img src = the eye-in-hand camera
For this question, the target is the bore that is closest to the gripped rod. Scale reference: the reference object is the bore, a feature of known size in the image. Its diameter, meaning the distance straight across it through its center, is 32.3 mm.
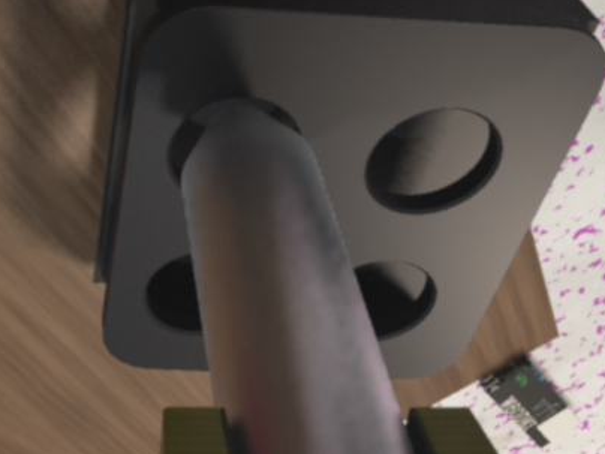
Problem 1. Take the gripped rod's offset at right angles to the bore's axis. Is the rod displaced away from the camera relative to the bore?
No
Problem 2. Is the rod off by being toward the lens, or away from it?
Toward the lens, 9.1 mm.
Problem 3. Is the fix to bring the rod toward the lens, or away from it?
Away from the lens, 9.1 mm.
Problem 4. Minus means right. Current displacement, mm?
-2.1 mm
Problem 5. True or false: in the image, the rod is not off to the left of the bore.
True
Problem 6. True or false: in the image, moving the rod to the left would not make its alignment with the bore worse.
True
